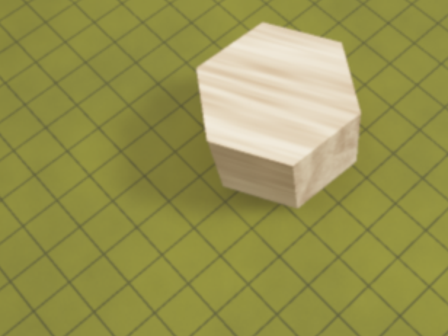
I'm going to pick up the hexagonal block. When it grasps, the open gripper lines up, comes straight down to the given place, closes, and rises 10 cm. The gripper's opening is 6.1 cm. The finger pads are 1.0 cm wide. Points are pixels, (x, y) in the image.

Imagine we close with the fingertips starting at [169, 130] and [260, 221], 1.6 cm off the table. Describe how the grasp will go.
A finger catches its edge, and pushes it aside.
